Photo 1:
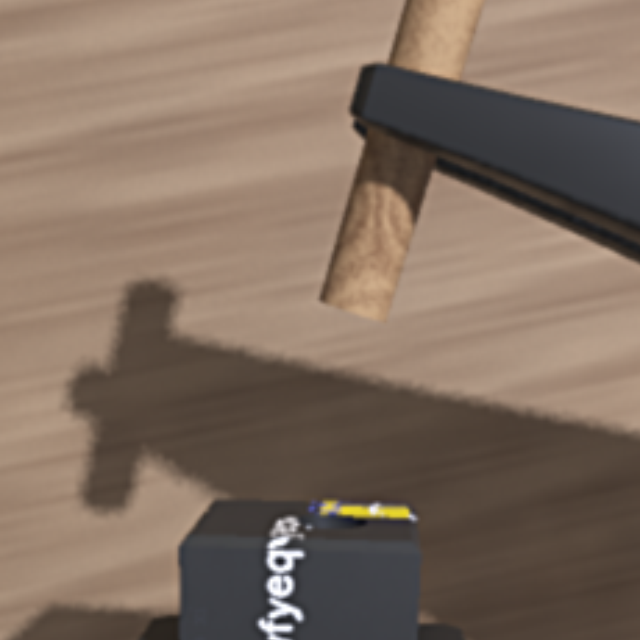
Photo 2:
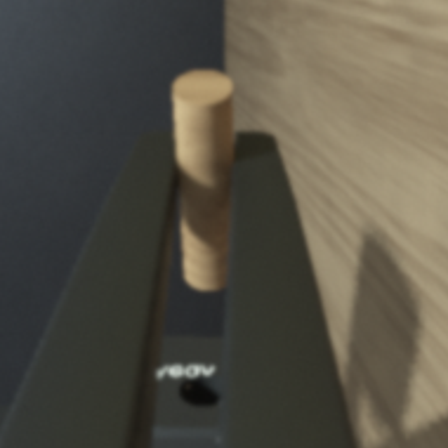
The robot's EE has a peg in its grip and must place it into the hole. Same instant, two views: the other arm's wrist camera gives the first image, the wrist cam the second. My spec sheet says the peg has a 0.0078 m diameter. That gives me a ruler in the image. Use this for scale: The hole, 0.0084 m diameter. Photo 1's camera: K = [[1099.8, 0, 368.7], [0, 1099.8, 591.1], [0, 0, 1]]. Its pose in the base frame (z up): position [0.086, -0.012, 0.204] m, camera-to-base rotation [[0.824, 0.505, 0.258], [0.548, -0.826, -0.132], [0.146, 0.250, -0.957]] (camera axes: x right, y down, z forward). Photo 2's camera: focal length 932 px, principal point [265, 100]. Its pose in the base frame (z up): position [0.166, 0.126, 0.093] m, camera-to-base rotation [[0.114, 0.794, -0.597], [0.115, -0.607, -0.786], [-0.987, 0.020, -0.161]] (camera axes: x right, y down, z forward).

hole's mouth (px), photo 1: [331, 520]
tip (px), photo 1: [352, 311]
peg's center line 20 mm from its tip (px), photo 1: [408, 125]
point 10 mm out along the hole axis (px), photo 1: [333, 434]
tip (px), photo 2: [210, 271]
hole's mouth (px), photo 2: [204, 390]
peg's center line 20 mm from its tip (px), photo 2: [206, 172]
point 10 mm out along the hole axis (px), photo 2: [203, 338]
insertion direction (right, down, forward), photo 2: [-0.01, 0.94, 0.35]
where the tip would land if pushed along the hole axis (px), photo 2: [211, 397]
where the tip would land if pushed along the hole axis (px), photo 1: [347, 519]

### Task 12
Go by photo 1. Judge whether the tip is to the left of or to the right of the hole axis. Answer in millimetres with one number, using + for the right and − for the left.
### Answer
+2

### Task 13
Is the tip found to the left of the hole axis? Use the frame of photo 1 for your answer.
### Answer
no

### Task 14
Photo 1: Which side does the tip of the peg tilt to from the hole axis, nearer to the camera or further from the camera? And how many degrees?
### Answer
0.7° further

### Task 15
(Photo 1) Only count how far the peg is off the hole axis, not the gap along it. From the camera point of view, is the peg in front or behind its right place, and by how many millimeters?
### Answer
Behind, 1 mm

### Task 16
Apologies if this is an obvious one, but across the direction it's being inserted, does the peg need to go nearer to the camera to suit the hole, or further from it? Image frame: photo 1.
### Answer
nearer

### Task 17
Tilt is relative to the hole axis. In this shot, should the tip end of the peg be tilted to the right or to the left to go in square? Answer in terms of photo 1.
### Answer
It should be tilted to the right.

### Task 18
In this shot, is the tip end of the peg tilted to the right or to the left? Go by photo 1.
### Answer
It's tilted to the left.

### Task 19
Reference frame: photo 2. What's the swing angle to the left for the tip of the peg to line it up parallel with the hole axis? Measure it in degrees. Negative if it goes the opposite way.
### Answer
+1.2

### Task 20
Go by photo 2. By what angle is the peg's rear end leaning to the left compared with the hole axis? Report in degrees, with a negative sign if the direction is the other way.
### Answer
+1.2

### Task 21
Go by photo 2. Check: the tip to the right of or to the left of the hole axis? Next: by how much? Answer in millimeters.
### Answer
1 mm right

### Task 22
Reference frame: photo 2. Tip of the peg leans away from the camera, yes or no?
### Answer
Yes

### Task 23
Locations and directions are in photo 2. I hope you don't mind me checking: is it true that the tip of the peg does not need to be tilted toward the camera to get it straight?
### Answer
No
